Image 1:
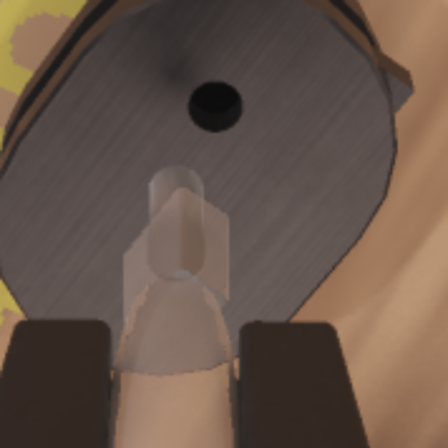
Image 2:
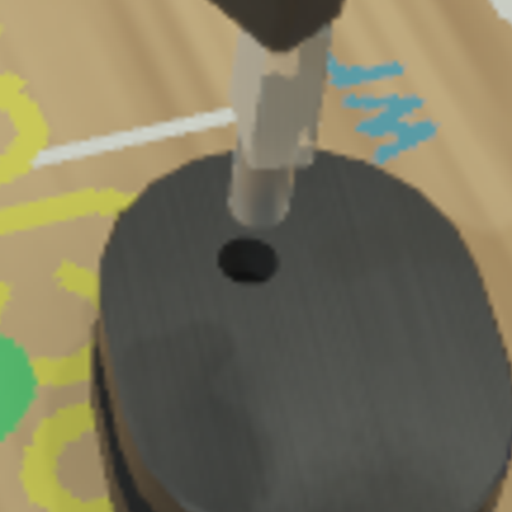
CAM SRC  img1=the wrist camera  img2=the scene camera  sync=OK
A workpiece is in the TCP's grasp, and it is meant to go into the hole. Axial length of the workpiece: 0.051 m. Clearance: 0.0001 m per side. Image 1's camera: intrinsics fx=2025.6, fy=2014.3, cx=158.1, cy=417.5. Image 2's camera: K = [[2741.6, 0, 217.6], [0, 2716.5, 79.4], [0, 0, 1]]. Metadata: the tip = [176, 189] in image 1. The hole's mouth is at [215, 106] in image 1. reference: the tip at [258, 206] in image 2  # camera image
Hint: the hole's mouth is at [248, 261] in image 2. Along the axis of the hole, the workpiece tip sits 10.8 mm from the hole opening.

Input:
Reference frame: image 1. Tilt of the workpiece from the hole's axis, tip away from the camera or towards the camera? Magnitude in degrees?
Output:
0.0 degrees

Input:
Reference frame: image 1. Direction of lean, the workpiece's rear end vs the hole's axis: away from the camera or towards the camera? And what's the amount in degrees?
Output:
0.0 degrees

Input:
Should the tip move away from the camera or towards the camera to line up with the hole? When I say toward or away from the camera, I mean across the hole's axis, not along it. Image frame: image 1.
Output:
Towards
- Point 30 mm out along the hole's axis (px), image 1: [220, 277]
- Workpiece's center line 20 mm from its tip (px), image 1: [175, 312]
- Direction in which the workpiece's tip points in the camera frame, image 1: [0.01, -0.52, 0.85]
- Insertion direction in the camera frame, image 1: [0.01, -0.52, 0.85]
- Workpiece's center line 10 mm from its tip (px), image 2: [273, 111]
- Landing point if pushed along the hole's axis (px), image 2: [242, 301]
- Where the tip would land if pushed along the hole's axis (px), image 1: [177, 133]
